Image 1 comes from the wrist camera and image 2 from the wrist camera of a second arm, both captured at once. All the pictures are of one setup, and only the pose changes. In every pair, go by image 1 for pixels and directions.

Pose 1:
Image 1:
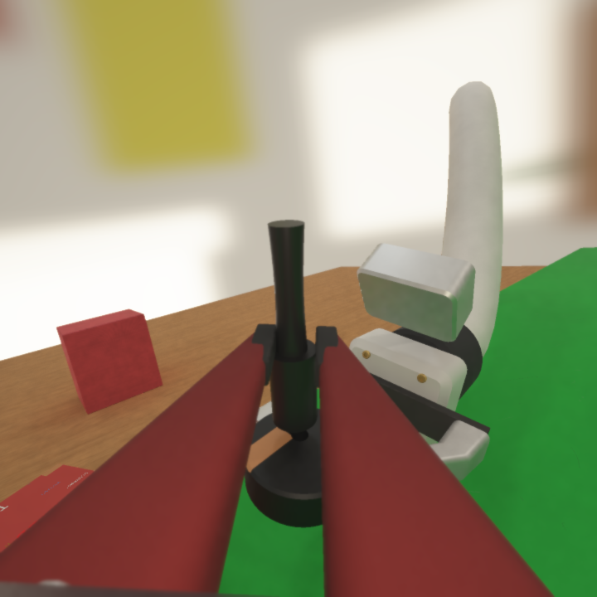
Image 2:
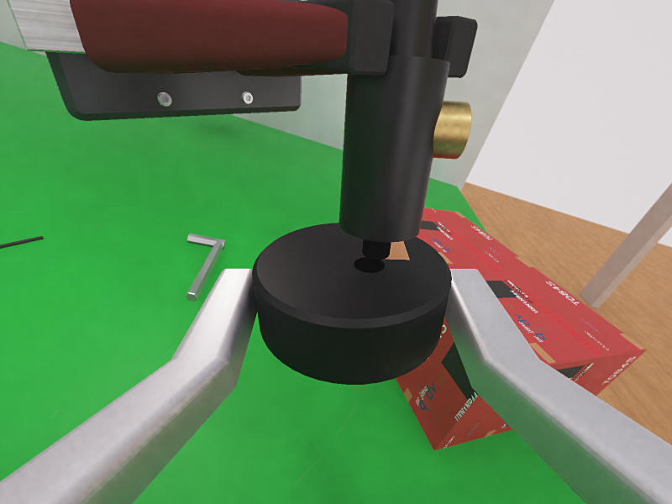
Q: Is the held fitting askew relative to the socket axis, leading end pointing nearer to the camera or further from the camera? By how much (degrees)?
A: 0°
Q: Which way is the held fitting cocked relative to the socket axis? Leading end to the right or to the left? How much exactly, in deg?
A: 3° right
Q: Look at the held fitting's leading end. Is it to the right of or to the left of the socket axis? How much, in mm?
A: 1.8 mm left
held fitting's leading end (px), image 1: (295, 429)
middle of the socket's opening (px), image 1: (299, 434)
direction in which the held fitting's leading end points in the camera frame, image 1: [0.03, 0.91, 0.42]

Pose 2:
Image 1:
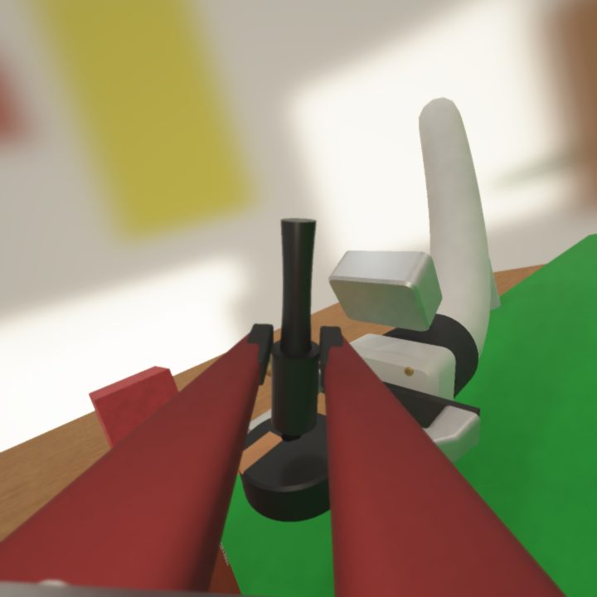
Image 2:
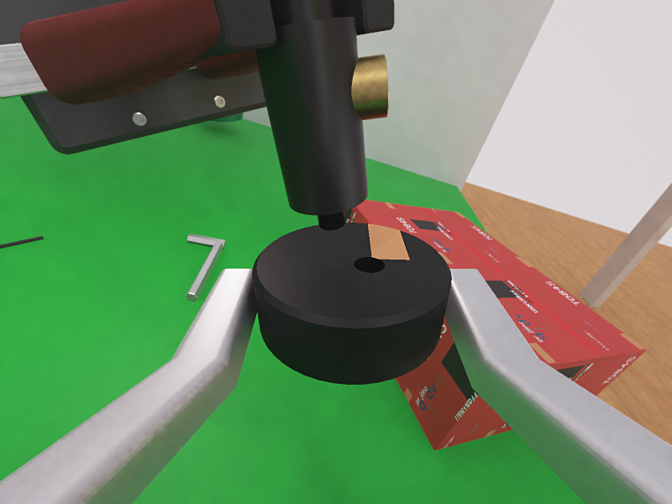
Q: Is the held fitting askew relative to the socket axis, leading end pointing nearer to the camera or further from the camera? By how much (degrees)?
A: 2° further
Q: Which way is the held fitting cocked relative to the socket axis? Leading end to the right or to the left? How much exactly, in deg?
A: 9° left
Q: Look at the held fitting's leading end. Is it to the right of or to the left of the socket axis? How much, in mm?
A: 1.8 mm right
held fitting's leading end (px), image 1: (293, 434)
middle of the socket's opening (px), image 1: (289, 435)
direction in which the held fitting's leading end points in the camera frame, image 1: [-0.03, 0.94, 0.34]

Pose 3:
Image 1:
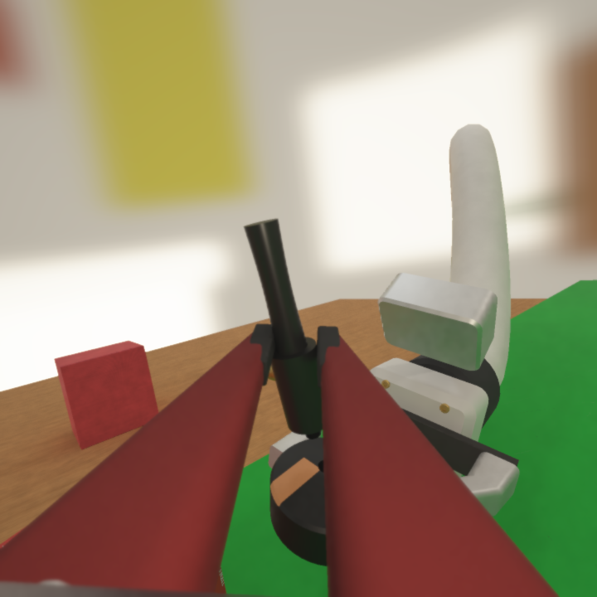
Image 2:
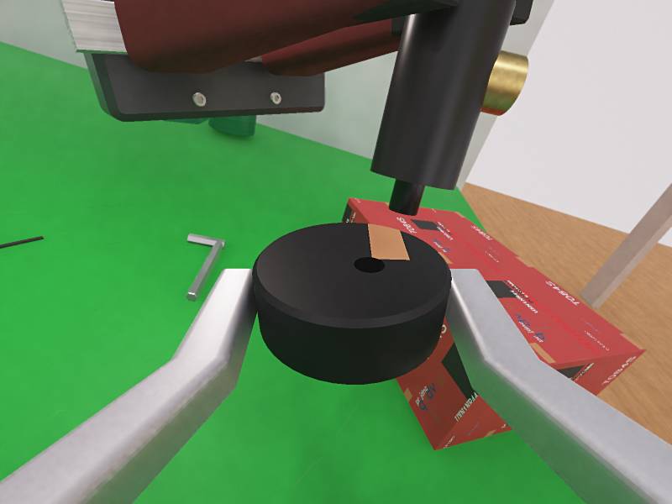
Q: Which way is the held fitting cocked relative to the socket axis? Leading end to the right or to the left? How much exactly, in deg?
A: 14° right
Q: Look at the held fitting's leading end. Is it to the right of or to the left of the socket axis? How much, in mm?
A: 6.1 mm left
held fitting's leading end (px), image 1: (313, 434)
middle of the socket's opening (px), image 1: (326, 466)
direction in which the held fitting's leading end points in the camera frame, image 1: [0.21, 0.93, 0.31]

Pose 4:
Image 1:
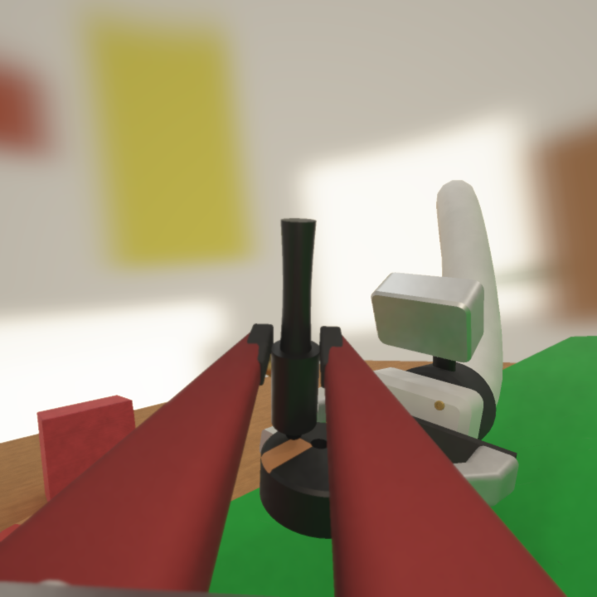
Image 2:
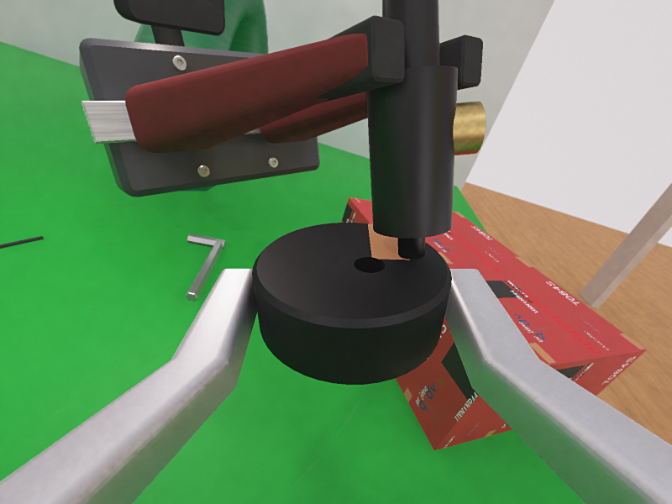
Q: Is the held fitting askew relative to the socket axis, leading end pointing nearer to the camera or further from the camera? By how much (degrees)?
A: 10° further
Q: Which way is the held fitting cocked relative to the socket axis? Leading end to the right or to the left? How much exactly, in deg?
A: 1° right
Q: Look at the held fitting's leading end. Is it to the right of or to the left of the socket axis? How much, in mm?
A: 10.7 mm left
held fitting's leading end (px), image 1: (293, 434)
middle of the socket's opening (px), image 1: (319, 443)
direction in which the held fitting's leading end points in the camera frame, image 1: [-0.03, 0.94, 0.34]
